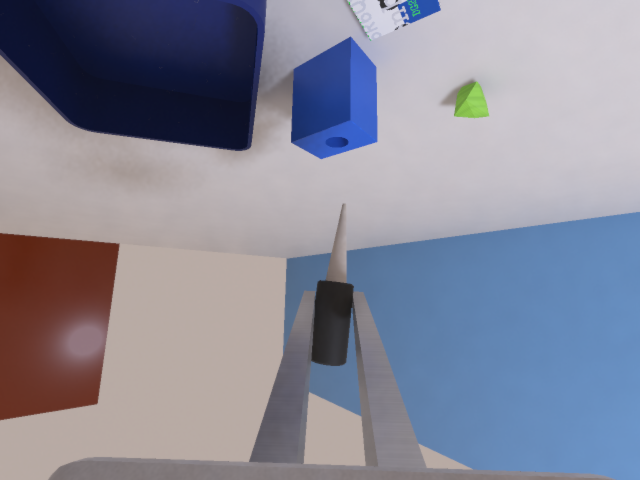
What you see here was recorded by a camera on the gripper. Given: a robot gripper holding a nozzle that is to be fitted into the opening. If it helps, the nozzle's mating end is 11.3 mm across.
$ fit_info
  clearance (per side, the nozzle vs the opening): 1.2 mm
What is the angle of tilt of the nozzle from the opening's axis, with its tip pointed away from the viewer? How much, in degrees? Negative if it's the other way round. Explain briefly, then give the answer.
If it were straight, the nozzle would be seen about 74° from end-on
It's seen about 74° from end-on
Its tail end leans 74 - 74 = 0°
Final answer: 0
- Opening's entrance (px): [336, 142]
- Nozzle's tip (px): [344, 203]
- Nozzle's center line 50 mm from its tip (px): [334, 294]
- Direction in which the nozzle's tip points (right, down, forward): [0.12, -0.98, 0.19]
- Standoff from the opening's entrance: 37.5 mm
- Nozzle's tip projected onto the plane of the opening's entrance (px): [344, 141]
